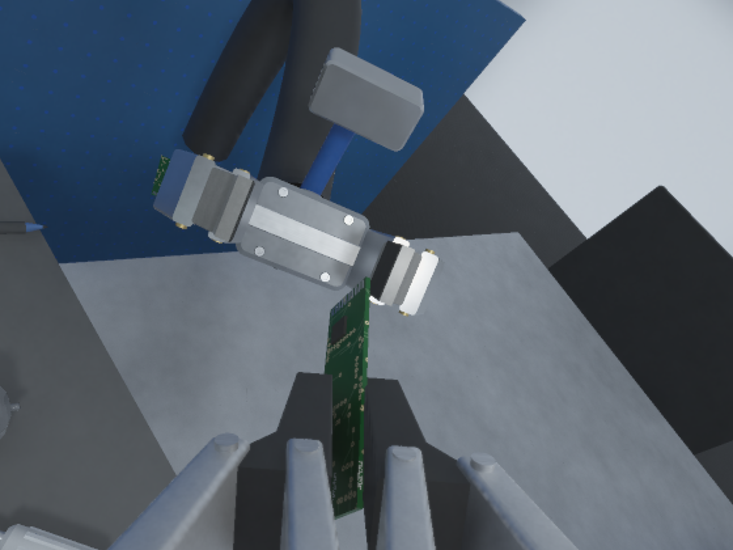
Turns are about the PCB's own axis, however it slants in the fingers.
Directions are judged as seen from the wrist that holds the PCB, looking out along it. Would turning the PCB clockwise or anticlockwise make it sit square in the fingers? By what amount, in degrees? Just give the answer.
Anticlockwise, 28 degrees

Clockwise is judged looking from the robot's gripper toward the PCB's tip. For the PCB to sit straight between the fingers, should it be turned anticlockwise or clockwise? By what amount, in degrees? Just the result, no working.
Anticlockwise, 28 degrees
